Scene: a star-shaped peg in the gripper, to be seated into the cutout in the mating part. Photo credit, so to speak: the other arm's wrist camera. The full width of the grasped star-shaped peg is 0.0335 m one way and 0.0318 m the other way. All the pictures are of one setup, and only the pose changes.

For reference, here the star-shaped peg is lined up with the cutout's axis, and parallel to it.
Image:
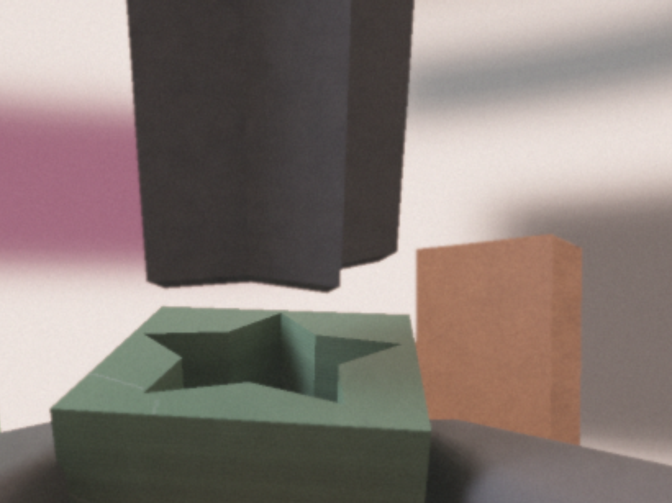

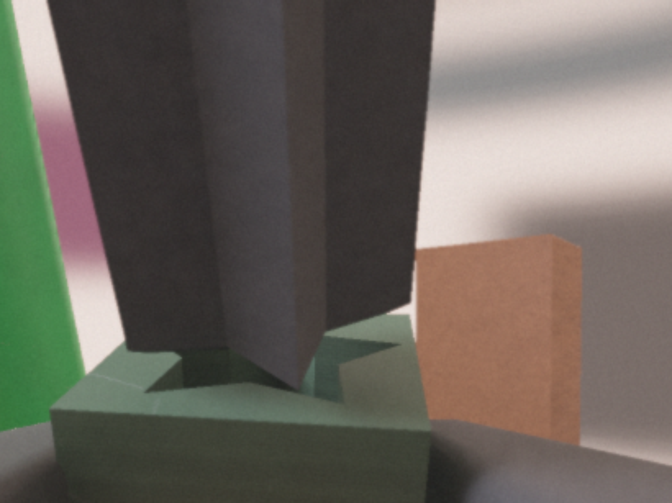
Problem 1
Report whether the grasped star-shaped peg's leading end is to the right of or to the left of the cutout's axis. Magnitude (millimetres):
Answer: 0 mm
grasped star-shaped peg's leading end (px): [264, 311]

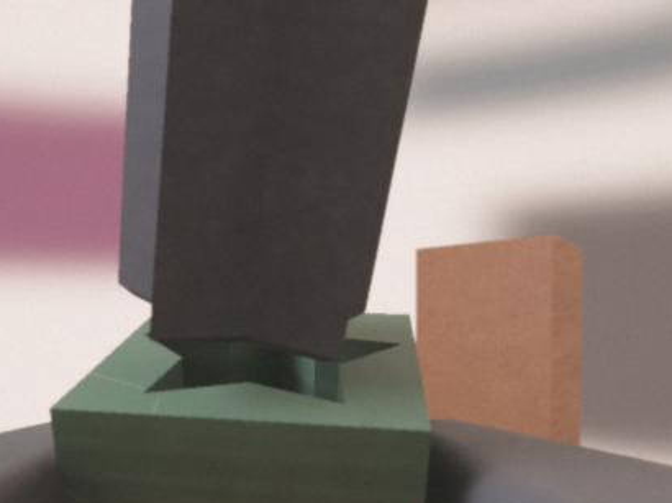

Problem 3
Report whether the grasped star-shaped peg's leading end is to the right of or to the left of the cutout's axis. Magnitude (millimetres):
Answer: left, 2 mm
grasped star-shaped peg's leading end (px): [243, 319]

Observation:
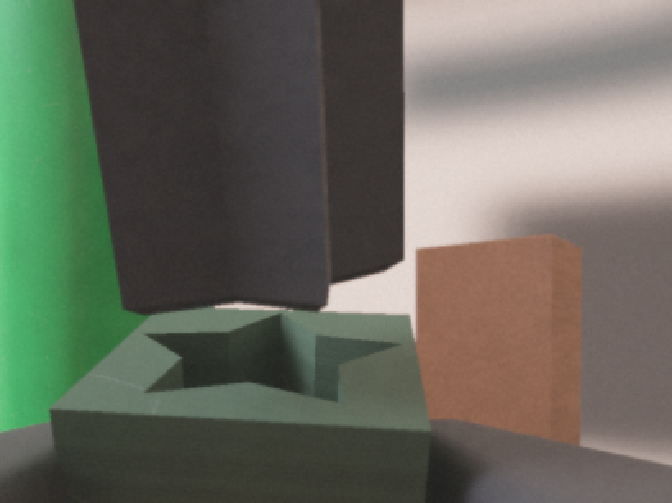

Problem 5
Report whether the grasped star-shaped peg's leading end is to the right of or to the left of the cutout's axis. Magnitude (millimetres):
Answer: left, 1 mm
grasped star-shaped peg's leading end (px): [256, 284]

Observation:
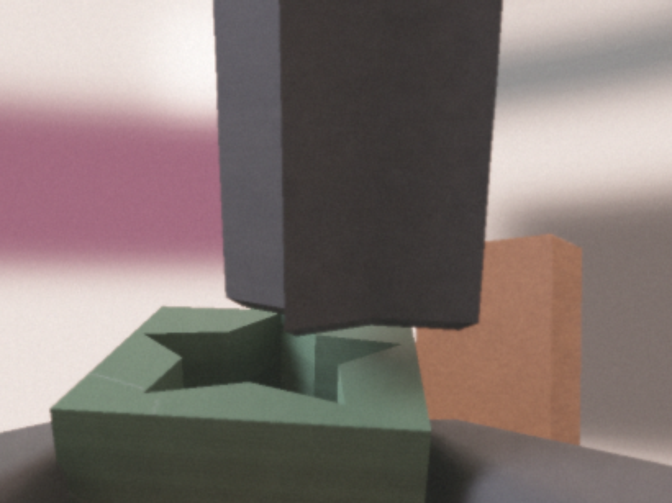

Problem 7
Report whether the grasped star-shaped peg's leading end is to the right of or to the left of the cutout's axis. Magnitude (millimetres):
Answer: right, 12 mm
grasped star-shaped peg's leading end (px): [357, 310]

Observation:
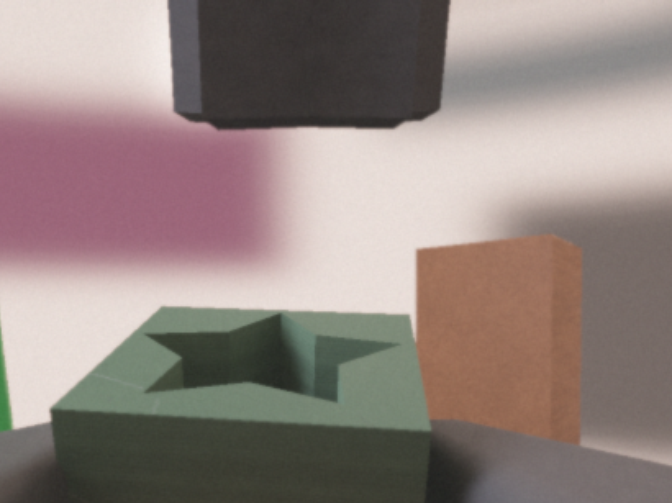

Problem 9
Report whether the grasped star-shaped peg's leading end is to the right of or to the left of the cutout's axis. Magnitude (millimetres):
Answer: right, 5 mm
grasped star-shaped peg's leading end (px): [305, 123]

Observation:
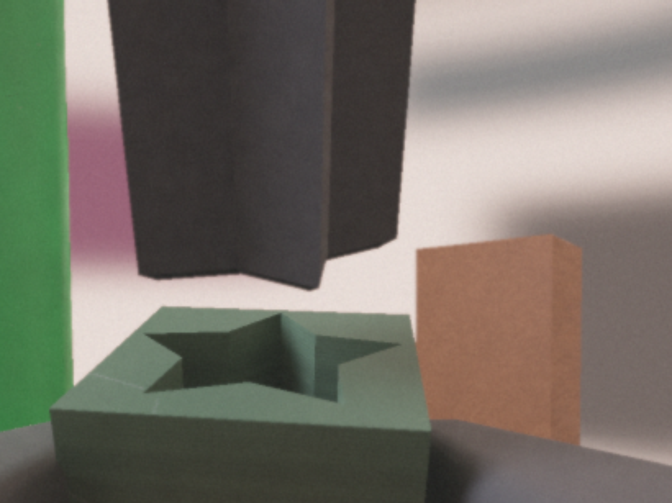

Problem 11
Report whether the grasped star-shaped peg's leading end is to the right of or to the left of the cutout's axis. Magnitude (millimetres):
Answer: 0 mm
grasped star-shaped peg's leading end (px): [260, 253]
